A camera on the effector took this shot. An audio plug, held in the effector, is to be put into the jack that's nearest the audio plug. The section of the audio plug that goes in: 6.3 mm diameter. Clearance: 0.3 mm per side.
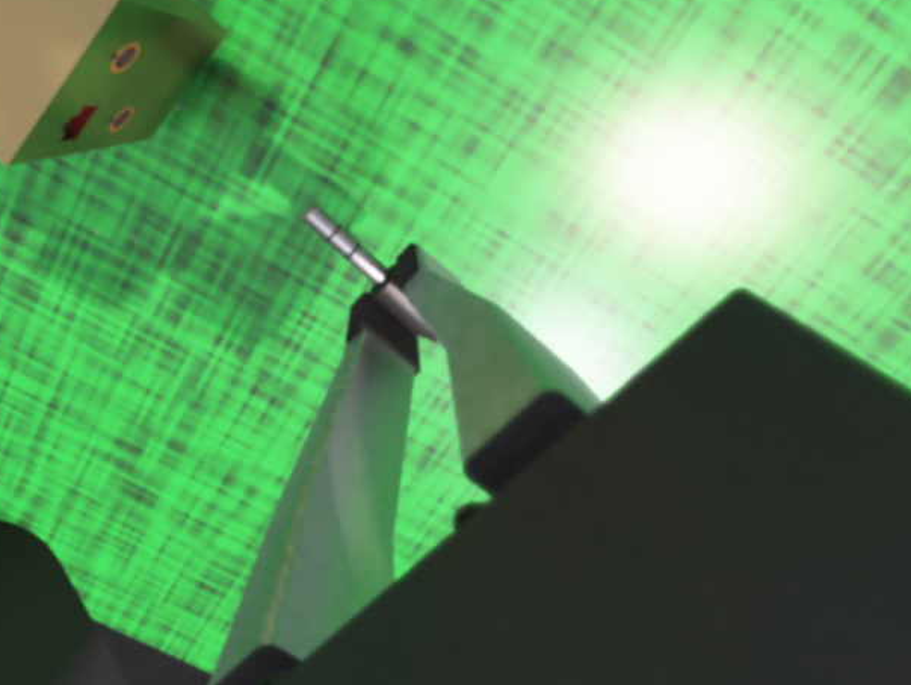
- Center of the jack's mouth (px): (125, 57)
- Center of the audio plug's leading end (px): (307, 210)
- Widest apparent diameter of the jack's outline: 27 px
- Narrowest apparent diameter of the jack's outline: 12 px
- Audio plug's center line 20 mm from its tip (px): (359, 256)
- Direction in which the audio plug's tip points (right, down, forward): [-0.71, -0.66, -0.24]
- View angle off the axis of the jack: 68°
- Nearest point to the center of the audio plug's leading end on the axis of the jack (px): (306, 211)
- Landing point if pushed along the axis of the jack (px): (126, 55)
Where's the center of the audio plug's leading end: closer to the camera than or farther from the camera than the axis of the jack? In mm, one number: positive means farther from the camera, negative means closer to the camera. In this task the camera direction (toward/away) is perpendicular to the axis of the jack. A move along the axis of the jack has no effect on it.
0
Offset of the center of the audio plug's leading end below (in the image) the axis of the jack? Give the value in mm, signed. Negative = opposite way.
0
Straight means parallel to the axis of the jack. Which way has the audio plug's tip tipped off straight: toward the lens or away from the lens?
Toward the lens, by 6°.
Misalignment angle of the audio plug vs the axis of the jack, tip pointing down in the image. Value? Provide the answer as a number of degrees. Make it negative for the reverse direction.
-2
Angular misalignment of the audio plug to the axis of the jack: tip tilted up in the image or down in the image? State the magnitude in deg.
2° up
